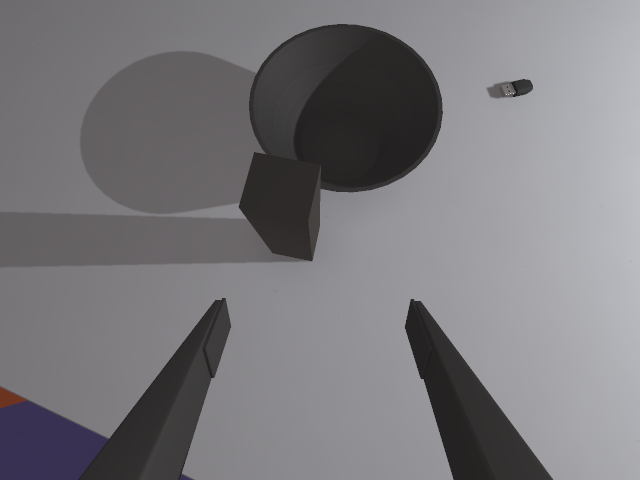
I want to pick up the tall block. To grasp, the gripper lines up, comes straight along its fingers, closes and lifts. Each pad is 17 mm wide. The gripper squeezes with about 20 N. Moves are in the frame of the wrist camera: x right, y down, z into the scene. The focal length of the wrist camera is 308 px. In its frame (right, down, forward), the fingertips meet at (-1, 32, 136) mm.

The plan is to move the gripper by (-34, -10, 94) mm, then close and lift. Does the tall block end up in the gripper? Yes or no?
No
